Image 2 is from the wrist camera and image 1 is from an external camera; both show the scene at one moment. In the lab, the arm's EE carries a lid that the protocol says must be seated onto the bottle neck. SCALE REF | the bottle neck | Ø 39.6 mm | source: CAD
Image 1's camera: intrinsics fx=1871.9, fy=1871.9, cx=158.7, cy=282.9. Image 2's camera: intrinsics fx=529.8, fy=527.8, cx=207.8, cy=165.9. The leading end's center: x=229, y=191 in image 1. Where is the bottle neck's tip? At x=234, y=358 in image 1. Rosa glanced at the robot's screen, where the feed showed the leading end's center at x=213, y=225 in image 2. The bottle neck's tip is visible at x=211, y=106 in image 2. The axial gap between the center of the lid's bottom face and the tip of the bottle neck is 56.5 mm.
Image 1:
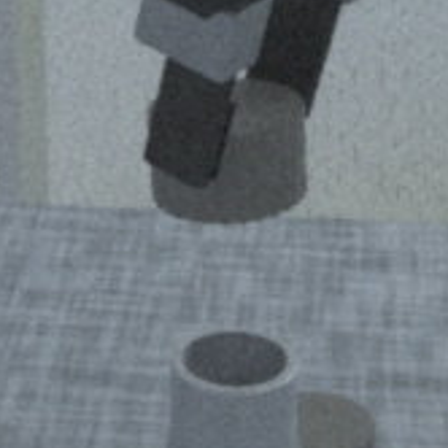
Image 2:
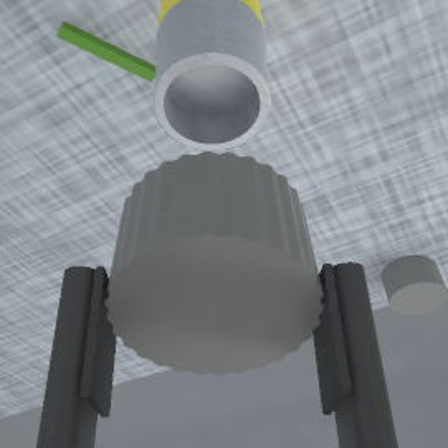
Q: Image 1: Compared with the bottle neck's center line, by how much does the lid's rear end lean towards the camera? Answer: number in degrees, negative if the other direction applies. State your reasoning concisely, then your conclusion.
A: If it were straight, the lid would be seen about 64° from end-on
It's seen about 66° from end-on
Its rear end leans 66 - 64 = 2° away from the camera, so its leading end points towards the camera
So: -2

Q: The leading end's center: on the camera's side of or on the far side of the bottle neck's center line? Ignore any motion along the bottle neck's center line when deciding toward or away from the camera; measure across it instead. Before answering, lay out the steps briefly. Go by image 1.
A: Image 1: leading end at x=229, y=191, bottle neck at x=234, y=358
Image 2: leading end at x=213, y=225, bottle neck at x=211, y=106
Let g be the gap along the axis, d the offset away from image 1's camera, and s the offset to the right in image 1
s ≈ -2.9 mm
In image 1 it looks 48.9 mm out along the axis: 0.85 g + 0.52 d = 48.9
In image 2 it looks -0.2 mm across the axis (right is positive): 0.86 d + 0.52 s = -0.2
Solving: g = 56.6 mm, d = 1.5 mm
So: Far side

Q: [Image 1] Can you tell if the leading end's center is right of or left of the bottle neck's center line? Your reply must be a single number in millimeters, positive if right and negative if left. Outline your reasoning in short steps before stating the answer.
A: Leading end at x=229, y=191, bottle neck at x=234, y=358
Gap along the axis ≈ 56.5 mm
Pushed straight on, it lands at x=225, y=355
Its miss has a component of 9.4 px left
Scale that way ≈ 3.24 px/mm
Offset = 9.4 / 3.24 = 2.9 mm
So: -2.9

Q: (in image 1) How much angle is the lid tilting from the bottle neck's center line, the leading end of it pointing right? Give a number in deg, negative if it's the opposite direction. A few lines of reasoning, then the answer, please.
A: Leading end at x=229, y=191
10 mm back along its center line: x=228, y=160
If it were straight, that would be at x=230, y=161
The difference has a component of 2.5 px left
At about 3.43 px/mm, that's 2.5 / 3.43 = 0.7 mm
Its rear end leans asin(0.7 / 10) = 4° that way, so its leading end points right
So: 4

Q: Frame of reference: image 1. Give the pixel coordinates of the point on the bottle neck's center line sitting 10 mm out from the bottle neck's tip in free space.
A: x=235, y=330

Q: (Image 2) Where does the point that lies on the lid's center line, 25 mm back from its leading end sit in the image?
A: x=214, y=306

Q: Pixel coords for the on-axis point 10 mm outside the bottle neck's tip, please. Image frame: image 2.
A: x=212, y=124

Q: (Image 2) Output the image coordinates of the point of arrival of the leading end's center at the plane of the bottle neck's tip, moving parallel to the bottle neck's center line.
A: x=211, y=98
